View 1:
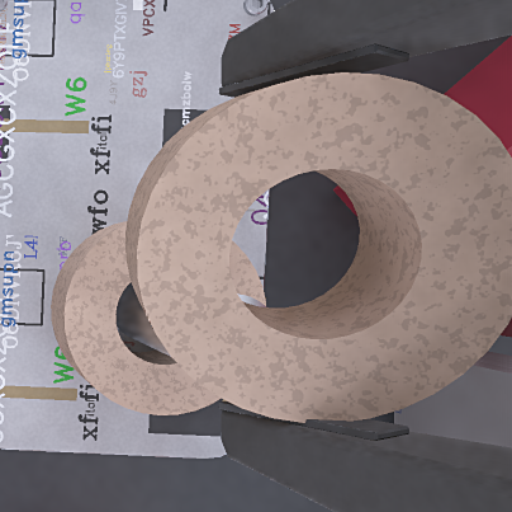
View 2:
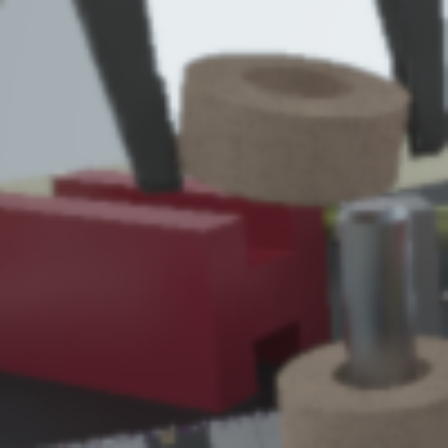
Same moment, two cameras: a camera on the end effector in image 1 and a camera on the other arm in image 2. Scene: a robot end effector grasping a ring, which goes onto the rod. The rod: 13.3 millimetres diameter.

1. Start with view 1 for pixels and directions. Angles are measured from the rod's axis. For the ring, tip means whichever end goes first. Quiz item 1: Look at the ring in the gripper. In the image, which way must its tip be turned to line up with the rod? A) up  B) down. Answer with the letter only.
B
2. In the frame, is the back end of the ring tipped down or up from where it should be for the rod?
down
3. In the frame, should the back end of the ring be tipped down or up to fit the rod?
up
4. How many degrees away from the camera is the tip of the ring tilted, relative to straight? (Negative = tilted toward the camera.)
9°
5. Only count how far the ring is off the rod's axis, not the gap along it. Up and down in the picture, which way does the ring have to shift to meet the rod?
Down
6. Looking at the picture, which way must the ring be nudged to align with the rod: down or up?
Down
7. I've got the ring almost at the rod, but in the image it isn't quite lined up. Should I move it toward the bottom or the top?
bottom
